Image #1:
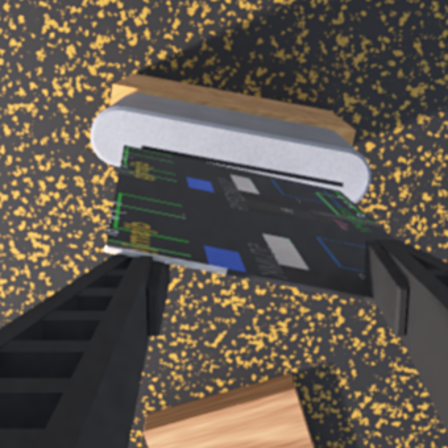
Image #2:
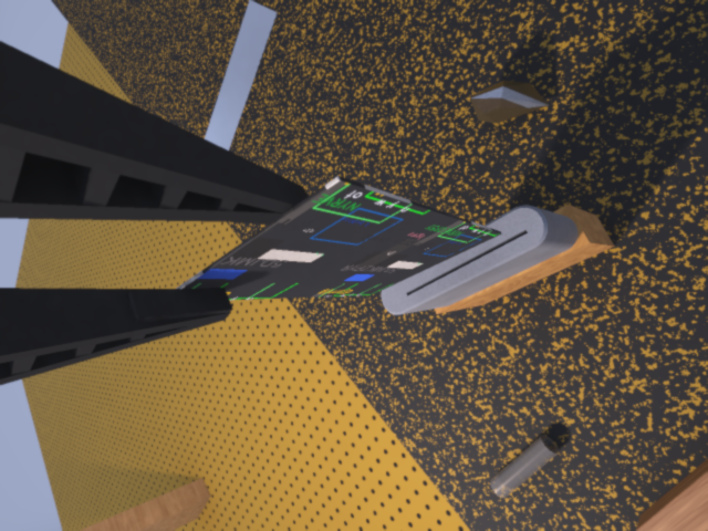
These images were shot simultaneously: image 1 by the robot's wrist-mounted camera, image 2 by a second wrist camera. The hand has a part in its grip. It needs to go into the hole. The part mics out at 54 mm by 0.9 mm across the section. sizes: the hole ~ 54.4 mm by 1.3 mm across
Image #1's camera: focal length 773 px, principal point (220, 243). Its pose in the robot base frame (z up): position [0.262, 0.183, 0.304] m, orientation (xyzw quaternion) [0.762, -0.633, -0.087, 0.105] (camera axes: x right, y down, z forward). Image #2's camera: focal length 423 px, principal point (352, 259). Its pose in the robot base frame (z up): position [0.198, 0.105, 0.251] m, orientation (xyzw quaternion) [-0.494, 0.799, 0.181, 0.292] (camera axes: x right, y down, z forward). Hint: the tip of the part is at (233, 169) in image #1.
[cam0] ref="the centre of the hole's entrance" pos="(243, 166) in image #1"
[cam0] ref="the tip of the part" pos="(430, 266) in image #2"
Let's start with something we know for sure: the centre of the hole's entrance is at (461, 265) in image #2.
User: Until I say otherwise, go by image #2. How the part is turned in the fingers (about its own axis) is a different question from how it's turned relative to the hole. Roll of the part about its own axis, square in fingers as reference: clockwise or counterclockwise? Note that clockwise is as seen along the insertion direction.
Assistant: clockwise
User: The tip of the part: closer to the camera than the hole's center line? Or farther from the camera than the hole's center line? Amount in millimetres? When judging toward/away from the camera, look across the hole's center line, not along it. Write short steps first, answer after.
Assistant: Tip at (430, 266), hole at (461, 265)
Gap along the axis ≈ 16.9 mm
Pushed straight in, it lands at (452, 265)
Its miss has a component of 8.4 px farther from the camera
Scale that way ≈ 2.41 px/mm
Offset = 8.4 / 2.41 = 3.5 mm
Answer: 3.5 mm farther
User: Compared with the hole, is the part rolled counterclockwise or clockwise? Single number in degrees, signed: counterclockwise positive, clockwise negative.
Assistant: -2
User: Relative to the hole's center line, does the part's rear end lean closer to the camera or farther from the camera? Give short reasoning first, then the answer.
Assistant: Tip at (430, 266)
50 mm back along its center line: (346, 259)
If it were straight, that would be at (335, 268)
The difference has a component of 11.3 px closer to the camera
At about 2.85 px/mm, that's 11.3 / 2.85 = 4.0 mm
Its rear end leans asin(4.0 / 50) = 5° that way, so its tip points farther from the camera
Answer: closer
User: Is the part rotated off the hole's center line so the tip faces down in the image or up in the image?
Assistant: down
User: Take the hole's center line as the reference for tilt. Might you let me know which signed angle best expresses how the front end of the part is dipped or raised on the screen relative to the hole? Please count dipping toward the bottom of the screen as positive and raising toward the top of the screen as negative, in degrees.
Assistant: +3°
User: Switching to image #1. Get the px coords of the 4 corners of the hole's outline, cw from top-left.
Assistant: (145, 145), (340, 182), (339, 186), (144, 150)
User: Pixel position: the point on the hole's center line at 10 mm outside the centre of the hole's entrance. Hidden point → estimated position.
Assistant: (244, 173)
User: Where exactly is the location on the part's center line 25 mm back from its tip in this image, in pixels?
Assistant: (246, 191)
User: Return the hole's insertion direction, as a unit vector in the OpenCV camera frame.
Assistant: [0.00, -0.27, 0.96]
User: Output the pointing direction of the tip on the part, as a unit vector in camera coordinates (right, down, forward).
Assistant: [-0.09, -0.28, 0.96]
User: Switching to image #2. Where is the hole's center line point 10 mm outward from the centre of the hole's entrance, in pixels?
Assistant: (448, 266)
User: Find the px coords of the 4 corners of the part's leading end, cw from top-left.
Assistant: (373, 291), (497, 233), (498, 235), (374, 293)
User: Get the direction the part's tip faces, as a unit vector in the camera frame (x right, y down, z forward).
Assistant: [0.58, 0.05, 0.81]
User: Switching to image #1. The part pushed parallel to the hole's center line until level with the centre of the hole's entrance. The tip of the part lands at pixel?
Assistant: (232, 158)
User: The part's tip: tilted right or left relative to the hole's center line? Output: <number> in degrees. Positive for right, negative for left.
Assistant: -5
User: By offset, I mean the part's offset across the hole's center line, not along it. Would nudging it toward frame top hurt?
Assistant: Yes
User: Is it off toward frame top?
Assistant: Yes
